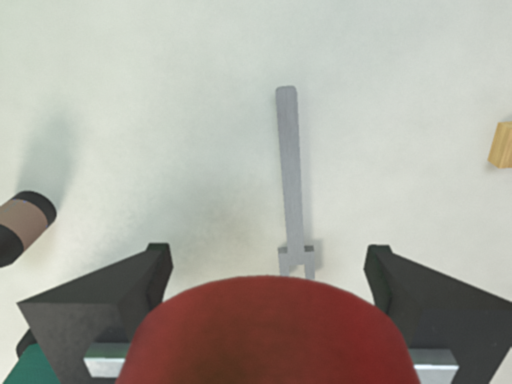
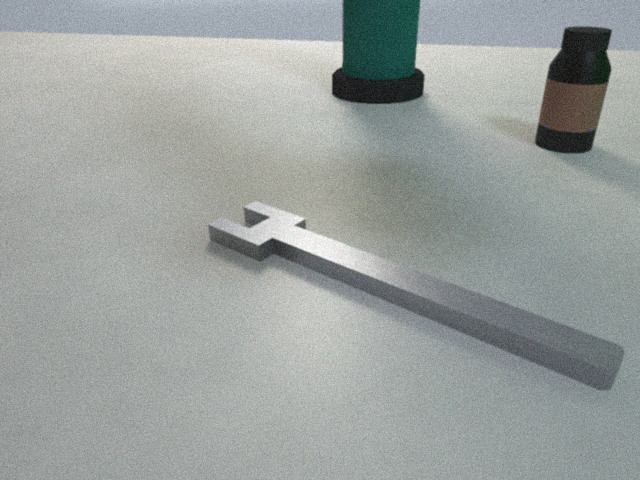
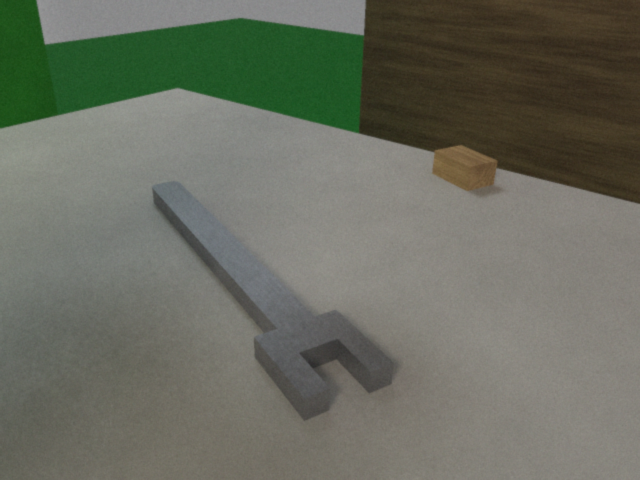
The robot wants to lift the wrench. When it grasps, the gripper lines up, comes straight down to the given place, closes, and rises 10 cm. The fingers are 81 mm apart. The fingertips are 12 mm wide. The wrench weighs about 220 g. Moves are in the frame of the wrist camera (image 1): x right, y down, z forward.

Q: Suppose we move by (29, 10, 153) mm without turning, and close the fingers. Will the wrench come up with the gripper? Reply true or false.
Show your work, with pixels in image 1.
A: Open fingertips: (248, 233) and (339, 233)
Their height above the table: 5 mm
Way in: clear.
The fingers overlap it by 4 mm from their tips.
Width at the pads: 15 mm
Once gripped, the pads press on it head-on.
Weight: about 220 g
Center of mass: (293, 206), 28 mm horizontally from the middle of where it's gripped
The pads can hold that.
Answer: true

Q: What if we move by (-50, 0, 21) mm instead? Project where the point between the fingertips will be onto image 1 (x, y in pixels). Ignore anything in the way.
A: (162, 247)

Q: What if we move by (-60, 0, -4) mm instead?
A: (120, 258)

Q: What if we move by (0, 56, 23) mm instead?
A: (265, 361)

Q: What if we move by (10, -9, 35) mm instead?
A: (284, 226)

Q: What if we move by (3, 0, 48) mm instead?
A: (270, 239)

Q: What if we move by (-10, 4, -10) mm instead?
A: (243, 272)

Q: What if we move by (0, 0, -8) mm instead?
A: (268, 260)

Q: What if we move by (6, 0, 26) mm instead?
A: (278, 246)
